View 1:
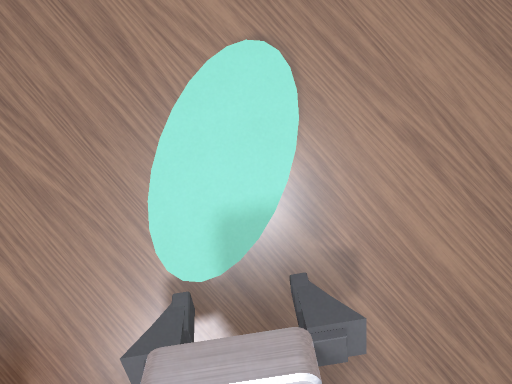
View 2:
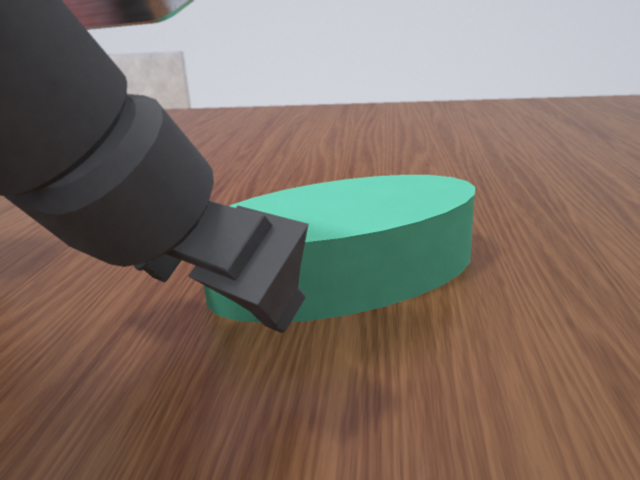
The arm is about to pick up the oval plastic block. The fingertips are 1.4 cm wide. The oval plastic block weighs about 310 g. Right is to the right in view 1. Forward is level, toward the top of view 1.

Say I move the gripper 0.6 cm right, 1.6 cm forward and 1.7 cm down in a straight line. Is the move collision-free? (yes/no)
no
